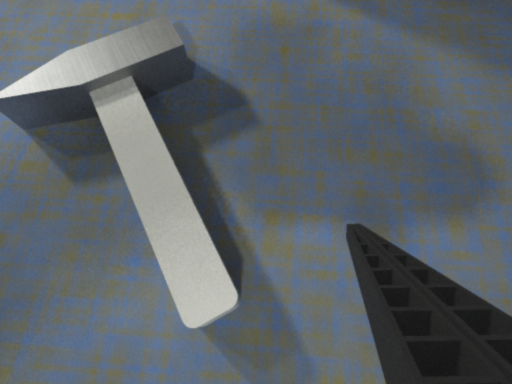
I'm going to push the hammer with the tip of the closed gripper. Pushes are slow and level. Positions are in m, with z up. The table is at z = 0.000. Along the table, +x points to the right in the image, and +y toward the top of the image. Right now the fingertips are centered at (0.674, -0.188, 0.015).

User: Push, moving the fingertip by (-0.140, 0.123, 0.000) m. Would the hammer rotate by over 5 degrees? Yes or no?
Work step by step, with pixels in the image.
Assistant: The push goes from (353, 230) to (116, 49).
In the image, it goes mostly left.
The center of mass is at (117, 81).
The push's line passes above the center of mass.
Pushing left, above the center of mass, turns it counterclockwise.
Answer: Yes

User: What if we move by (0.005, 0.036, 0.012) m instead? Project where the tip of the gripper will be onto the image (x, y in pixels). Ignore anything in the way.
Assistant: (359, 155)

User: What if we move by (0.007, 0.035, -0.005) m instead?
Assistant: (354, 171)
